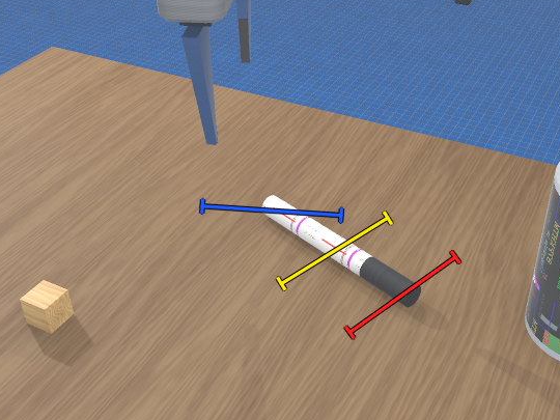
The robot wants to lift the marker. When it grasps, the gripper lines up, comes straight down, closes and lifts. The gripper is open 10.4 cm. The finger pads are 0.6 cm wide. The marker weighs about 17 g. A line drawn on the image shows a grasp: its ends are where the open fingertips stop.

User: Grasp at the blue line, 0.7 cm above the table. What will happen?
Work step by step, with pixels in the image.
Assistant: Open fingertips: (202, 206) and (341, 215)
Way in: clear.
The fingers overlap it by 0.9 cm from their tips.
They meet a corner or a slope.
That's too steep for friction to hold.
Answer: It slips out as the fingers close.
